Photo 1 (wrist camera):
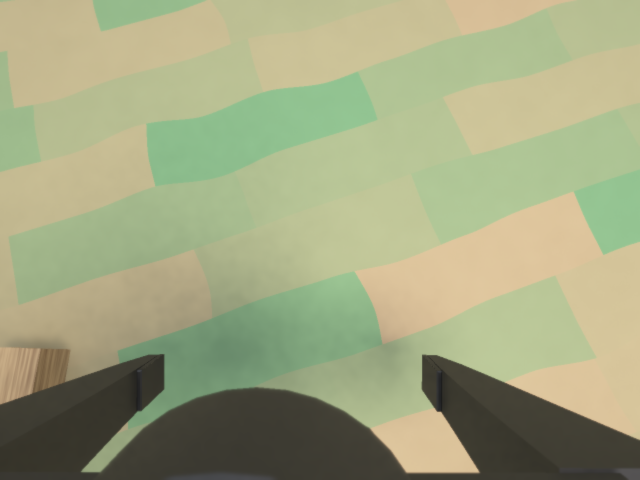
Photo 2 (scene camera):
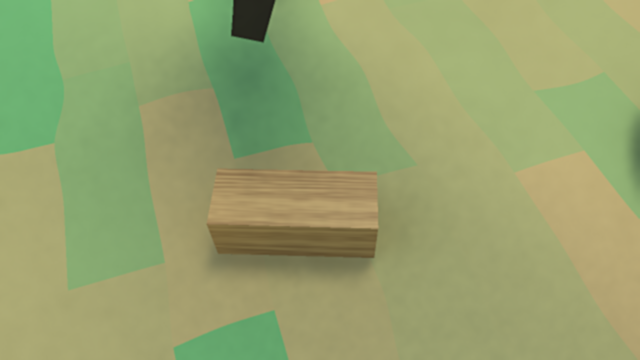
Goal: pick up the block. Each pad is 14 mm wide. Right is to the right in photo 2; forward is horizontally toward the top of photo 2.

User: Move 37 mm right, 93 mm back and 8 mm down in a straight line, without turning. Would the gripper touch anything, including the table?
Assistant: No
